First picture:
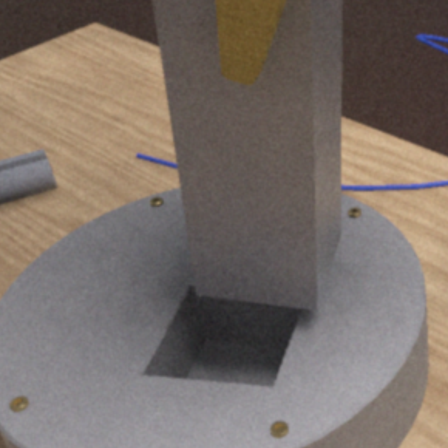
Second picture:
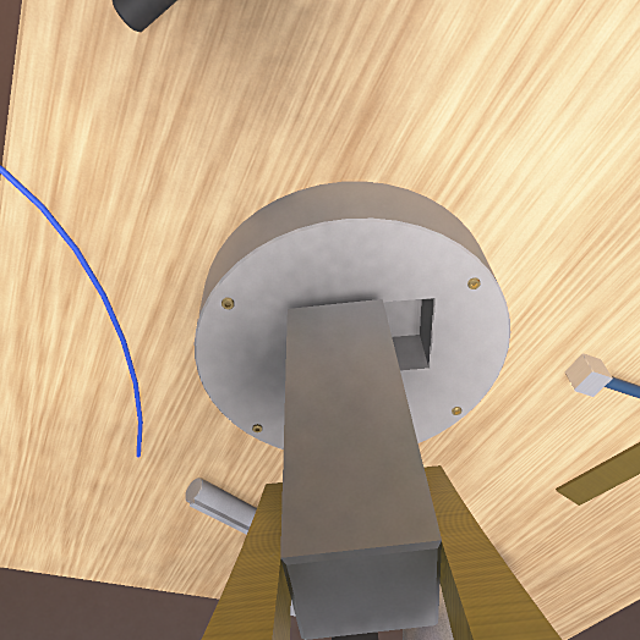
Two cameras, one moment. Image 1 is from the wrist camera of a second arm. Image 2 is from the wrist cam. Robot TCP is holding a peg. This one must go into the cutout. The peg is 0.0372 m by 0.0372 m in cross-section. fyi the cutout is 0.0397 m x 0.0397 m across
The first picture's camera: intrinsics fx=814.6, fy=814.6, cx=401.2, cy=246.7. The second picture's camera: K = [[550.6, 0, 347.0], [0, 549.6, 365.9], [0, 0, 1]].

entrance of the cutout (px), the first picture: (228, 331)
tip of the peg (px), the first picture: (272, 266)
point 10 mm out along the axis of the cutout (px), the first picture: (222, 307)
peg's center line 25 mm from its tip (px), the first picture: (268, 202)
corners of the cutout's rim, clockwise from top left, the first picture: (190, 285), (307, 293), (272, 385), (141, 373)
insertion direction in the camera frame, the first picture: [0.05, 0.79, 0.62]
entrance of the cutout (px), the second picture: (386, 339)
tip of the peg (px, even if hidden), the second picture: (338, 341)
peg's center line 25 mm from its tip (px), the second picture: (342, 378)
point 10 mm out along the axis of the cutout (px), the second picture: (389, 354)
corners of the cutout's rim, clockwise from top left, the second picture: (338, 306), (434, 299), (428, 369), (343, 376)
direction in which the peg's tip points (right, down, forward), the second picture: [-0.07, -0.60, 0.80]
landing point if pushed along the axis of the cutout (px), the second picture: (337, 326)
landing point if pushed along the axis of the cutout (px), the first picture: (277, 288)
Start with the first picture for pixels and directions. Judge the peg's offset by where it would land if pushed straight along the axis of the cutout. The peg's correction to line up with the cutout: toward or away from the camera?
Toward
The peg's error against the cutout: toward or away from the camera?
Away
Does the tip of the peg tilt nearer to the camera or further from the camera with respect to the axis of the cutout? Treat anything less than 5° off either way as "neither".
neither
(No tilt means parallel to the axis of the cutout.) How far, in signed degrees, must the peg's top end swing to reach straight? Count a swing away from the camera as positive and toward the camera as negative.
+2.5°
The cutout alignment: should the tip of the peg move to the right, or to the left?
left
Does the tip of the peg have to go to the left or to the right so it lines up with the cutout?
left
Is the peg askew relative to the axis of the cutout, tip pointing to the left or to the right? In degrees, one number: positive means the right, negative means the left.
-5.2
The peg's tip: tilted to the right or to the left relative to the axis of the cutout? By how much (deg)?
5.2° left
